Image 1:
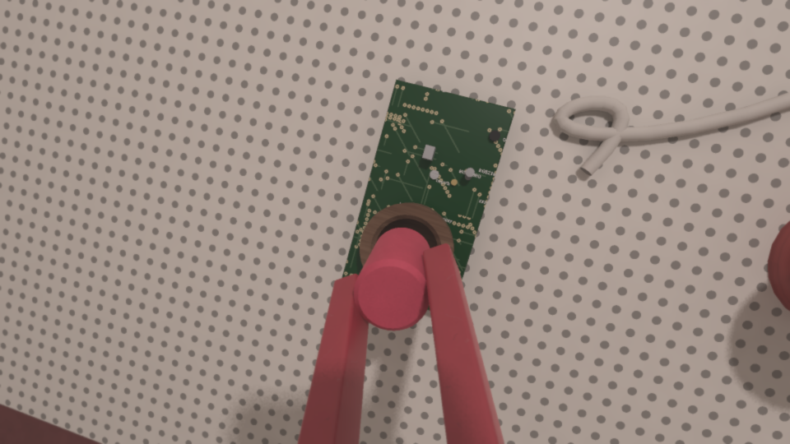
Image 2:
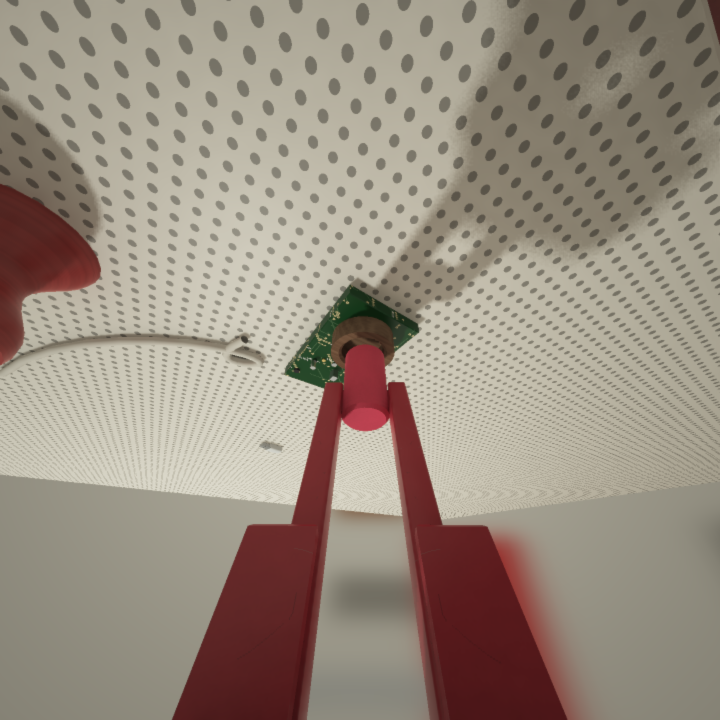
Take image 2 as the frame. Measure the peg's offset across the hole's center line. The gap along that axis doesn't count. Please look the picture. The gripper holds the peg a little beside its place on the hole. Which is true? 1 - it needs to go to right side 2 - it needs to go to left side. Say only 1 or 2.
2
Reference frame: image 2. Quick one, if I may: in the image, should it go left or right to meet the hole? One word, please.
left
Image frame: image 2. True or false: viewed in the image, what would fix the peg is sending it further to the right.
False
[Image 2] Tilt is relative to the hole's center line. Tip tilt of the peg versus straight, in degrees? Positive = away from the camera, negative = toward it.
+9°
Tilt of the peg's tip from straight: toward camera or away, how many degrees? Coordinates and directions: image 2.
Away, 9°
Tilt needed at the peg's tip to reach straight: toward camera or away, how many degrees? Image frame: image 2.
Toward, 9°
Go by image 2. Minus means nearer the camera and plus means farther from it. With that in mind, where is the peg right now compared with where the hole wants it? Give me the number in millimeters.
-0.9 mm
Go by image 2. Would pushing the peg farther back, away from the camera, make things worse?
No
